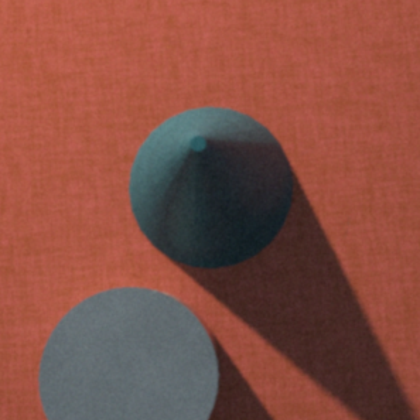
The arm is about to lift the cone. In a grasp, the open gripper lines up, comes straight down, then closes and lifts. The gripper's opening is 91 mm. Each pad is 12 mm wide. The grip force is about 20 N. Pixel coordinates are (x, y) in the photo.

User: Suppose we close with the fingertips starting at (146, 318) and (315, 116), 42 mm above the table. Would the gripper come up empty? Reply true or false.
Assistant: true
